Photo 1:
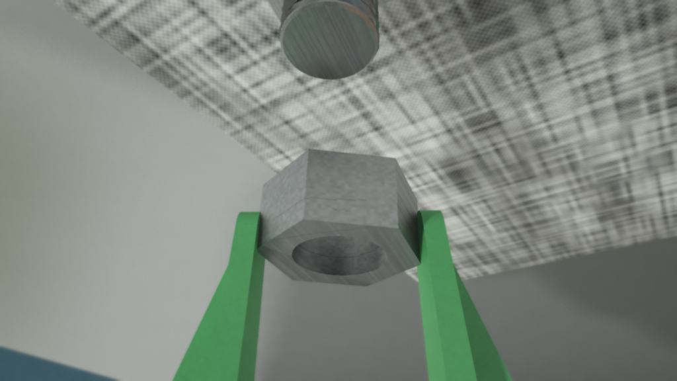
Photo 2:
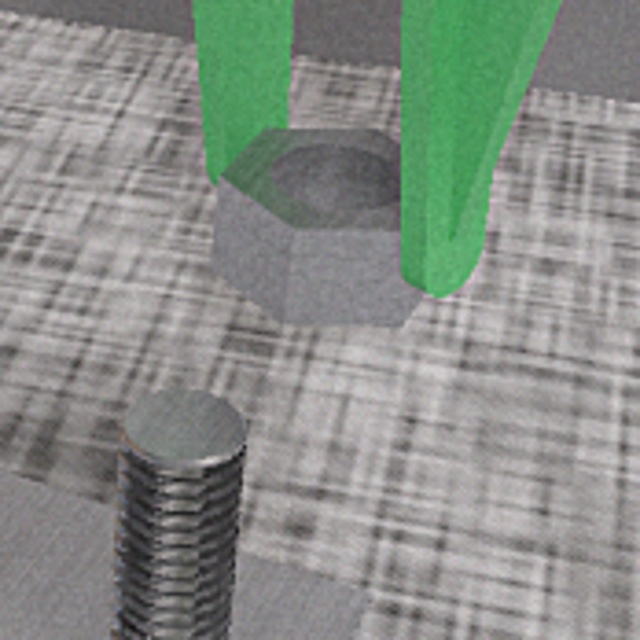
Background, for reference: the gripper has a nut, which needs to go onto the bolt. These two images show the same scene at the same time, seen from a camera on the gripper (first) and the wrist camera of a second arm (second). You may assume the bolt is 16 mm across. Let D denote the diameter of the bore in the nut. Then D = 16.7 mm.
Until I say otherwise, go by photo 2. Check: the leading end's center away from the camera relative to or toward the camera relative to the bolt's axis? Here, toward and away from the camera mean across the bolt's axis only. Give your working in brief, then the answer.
Photo 2: leading end at (325, 271), bolt at (183, 423)
Photo 1: leading end at (341, 191), bolt at (329, 45)
Let g be the gap along the axis, d the offset away from photo 2's camera, and s the offset to the right in photo 2
s ≈ 15.8 mm
In photo 2 it looks 20.3 mm out along the axis: 0.8 g + 0.6 d - 0.03 s = 20.3
In photo 1 it looks 3.7 mm across the axis (right is positive): 0.7 d - 0.71 s = 3.7
Solving: g = 10.0 mm, d = 21.3 mm
So: away
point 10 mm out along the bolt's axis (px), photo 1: (326, 92)
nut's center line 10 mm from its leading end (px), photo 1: (339, 238)
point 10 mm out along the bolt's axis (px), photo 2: (187, 355)
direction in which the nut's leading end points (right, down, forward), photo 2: [-0.07, 0.84, 0.54]
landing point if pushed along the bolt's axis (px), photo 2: (318, 337)
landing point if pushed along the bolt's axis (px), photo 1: (342, 149)
